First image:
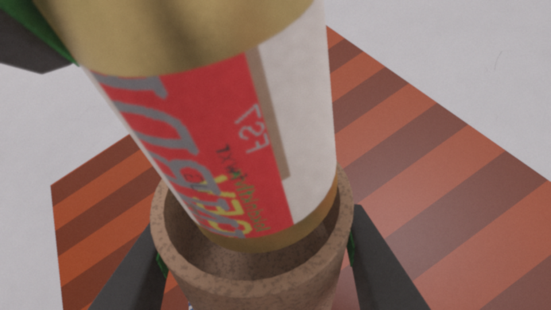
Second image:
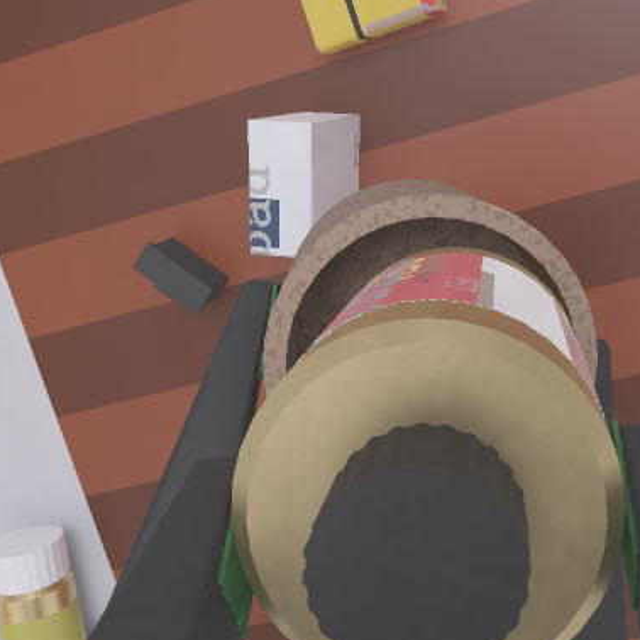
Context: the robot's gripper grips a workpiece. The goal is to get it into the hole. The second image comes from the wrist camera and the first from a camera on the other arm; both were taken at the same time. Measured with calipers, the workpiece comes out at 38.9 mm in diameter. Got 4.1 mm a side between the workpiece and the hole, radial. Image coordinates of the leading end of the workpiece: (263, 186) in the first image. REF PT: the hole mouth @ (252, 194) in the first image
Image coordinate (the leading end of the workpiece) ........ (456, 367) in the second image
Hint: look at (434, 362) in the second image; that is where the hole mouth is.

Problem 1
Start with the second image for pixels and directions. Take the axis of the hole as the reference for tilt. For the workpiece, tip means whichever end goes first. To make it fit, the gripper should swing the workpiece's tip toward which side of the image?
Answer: Left

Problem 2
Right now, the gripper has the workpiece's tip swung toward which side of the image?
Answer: Right

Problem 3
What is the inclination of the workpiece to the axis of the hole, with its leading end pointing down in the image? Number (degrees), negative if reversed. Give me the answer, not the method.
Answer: -0.4

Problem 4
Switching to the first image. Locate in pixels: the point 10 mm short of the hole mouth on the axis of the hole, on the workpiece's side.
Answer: (248, 171)

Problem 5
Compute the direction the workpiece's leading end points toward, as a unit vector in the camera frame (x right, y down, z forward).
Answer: [0.17, 0.64, 0.75]

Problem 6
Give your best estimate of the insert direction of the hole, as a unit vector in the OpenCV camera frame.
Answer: [0.03, 0.68, 0.73]

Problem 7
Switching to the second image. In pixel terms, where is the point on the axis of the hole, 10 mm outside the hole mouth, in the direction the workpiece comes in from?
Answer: (439, 377)

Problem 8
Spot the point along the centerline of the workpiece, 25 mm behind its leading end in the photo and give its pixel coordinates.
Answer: (448, 409)

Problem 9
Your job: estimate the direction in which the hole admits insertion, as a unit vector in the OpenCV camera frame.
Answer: [-0.15, -0.13, 0.98]

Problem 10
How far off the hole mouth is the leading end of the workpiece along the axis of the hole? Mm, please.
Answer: 3 mm

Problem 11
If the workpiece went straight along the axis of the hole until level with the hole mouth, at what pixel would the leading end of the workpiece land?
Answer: (454, 363)

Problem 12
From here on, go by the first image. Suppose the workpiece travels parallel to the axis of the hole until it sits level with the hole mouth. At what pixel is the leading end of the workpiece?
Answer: (264, 192)
